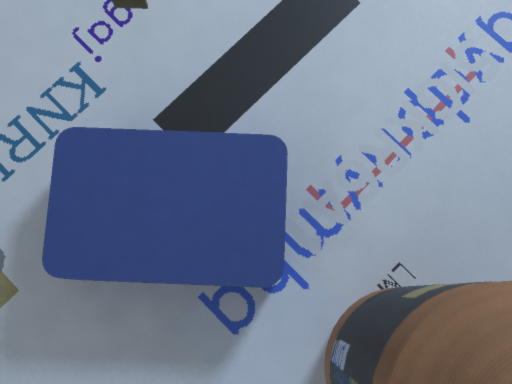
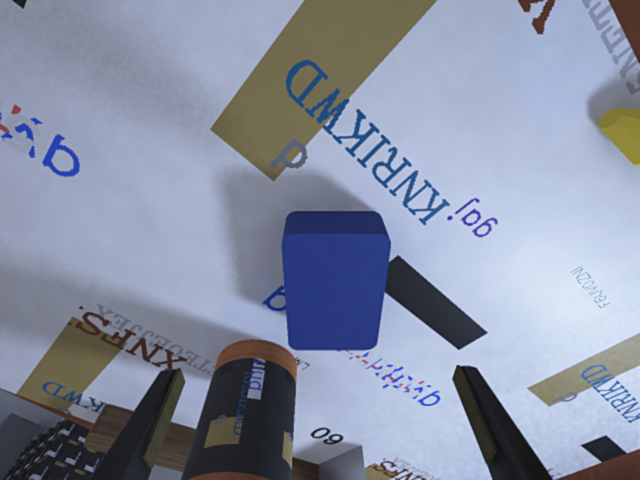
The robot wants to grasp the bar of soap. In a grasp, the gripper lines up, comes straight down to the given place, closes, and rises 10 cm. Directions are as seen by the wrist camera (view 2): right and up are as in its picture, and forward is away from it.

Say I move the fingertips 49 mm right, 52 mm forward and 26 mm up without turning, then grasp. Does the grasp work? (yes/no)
no
